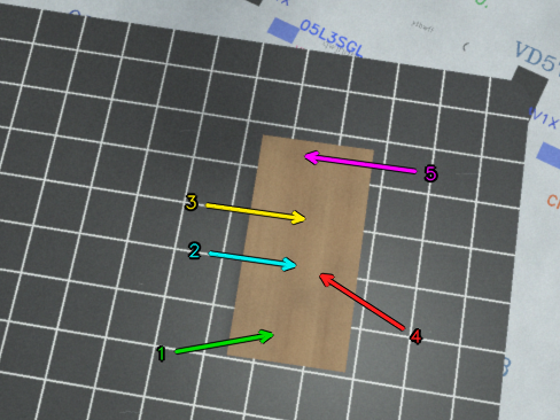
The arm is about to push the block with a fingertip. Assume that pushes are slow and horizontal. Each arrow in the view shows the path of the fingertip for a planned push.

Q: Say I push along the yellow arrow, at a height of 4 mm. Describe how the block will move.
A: It slides, and turns clockwise by about 30° (seen from above).
